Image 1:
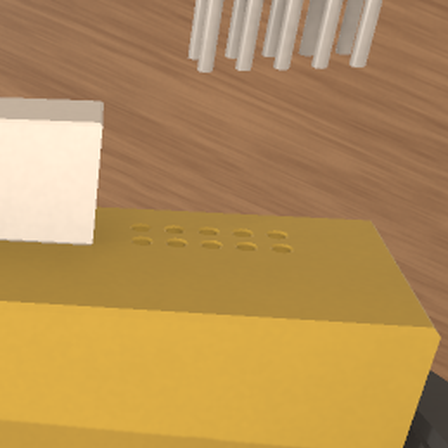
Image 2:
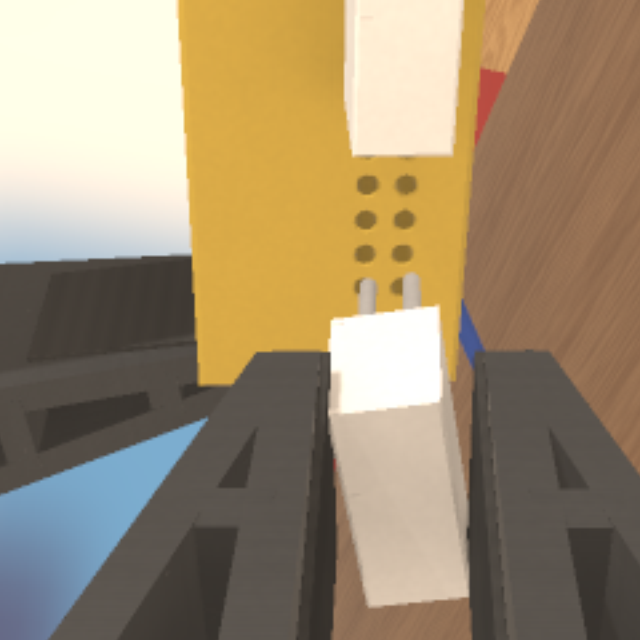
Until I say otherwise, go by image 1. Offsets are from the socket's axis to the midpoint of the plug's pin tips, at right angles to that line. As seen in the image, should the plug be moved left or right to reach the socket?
Left
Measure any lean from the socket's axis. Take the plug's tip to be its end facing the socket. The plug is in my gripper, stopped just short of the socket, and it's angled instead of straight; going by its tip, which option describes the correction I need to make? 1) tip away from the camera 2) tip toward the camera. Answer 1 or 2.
2
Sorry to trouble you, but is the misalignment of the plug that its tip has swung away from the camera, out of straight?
Yes
